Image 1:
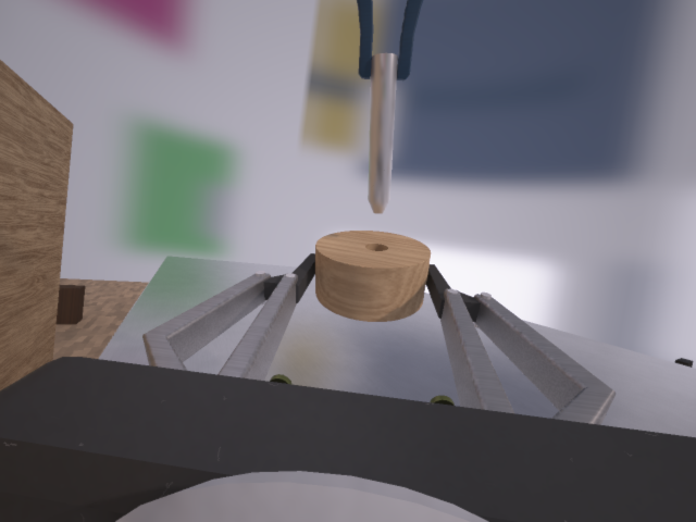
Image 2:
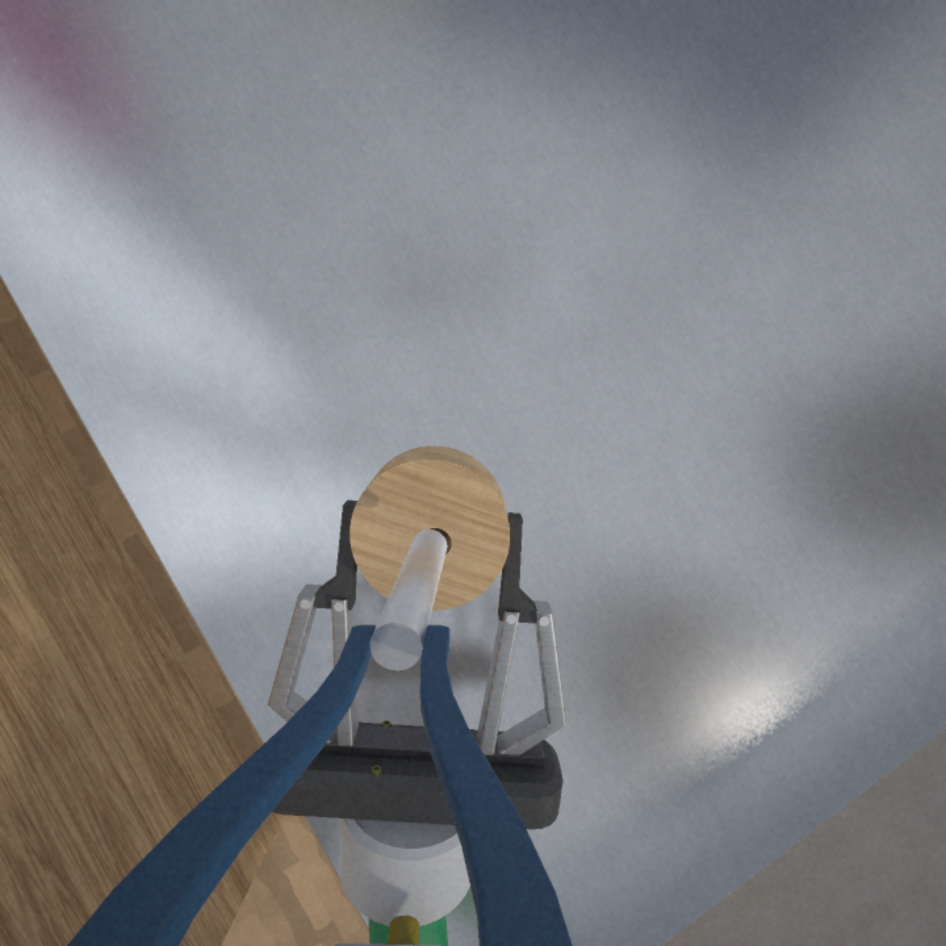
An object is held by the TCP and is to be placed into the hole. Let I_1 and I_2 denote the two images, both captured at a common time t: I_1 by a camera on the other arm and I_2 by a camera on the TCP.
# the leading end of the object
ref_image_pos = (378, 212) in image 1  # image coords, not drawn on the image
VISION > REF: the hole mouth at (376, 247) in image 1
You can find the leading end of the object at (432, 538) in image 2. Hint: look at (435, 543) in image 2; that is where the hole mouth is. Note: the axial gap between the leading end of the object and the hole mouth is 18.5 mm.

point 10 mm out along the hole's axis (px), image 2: (433, 552)
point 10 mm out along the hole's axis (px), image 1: (378, 230)

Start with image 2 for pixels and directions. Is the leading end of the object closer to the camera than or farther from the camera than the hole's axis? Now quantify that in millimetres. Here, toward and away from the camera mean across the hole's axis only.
8.6 mm closer
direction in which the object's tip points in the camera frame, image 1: [0.00, 0.93, 0.37]
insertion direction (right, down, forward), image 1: [-0.04, 0.93, 0.37]
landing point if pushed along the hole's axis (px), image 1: (375, 242)
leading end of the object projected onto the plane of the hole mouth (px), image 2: (435, 523)

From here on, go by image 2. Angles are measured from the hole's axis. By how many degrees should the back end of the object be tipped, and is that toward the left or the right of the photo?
3°, toward the right.

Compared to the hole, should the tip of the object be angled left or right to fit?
Left.

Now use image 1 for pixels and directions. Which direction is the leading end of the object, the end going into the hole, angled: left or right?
right
